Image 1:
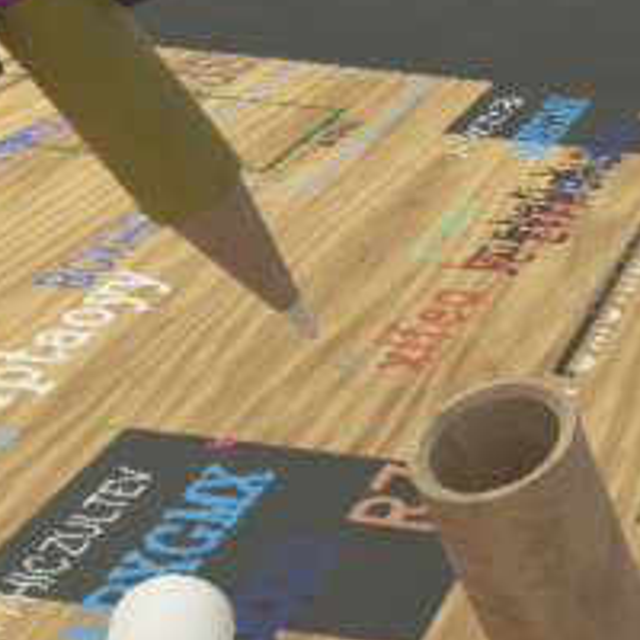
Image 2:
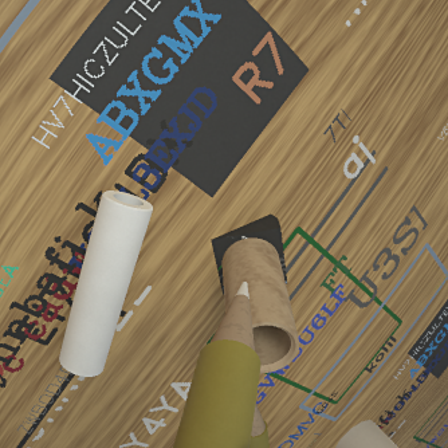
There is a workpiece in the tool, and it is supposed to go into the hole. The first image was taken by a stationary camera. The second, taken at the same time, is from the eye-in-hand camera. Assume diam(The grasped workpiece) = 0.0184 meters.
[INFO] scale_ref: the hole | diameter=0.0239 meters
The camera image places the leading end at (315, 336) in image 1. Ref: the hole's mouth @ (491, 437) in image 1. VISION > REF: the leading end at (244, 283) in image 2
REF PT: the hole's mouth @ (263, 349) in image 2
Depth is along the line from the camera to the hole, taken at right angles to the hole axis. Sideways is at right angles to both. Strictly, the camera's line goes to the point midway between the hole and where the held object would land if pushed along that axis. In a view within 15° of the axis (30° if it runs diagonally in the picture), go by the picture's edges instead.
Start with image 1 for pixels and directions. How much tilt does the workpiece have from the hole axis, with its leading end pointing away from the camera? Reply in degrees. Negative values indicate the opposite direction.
1
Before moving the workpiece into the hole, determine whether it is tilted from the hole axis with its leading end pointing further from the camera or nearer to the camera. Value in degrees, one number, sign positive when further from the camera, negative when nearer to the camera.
1
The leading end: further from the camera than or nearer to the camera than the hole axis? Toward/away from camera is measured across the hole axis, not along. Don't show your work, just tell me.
Further
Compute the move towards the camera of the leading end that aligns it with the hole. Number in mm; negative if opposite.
37.6
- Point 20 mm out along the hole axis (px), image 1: (455, 352)
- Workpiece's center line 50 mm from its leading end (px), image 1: (162, 147)
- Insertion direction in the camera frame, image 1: [0.22, 0.79, 0.57]
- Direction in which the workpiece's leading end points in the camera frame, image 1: [0.37, 0.69, 0.62]
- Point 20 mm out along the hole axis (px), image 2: (268, 384)
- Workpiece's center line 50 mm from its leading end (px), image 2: (224, 387)
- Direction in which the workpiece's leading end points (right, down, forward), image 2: [0.20, -0.53, 0.82]
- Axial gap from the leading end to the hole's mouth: 8.8 mm
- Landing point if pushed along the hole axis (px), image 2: (242, 269)
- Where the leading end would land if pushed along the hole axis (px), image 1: (332, 371)
